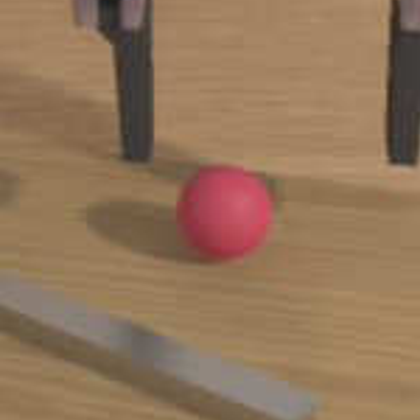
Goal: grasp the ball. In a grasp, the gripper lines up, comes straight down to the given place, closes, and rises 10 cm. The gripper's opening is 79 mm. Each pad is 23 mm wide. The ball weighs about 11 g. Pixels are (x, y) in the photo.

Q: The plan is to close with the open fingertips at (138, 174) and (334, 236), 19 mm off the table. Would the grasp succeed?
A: Yes
